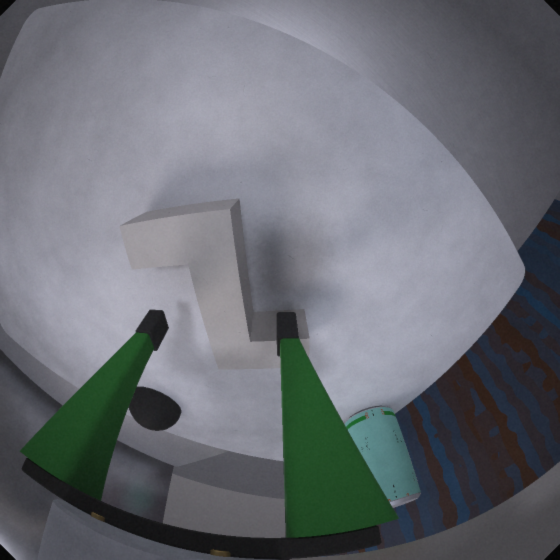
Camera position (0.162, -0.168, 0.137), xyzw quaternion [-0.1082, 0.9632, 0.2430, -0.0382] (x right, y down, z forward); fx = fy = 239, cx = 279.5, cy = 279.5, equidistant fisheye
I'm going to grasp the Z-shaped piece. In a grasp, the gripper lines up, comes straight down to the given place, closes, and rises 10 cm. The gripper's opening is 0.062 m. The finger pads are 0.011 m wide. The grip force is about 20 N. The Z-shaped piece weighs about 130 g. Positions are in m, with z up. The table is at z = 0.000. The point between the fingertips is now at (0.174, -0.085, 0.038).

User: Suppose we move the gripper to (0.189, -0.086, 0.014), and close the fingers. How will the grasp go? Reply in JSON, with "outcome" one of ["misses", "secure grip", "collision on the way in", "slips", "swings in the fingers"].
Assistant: {"outcome": "secure grip"}
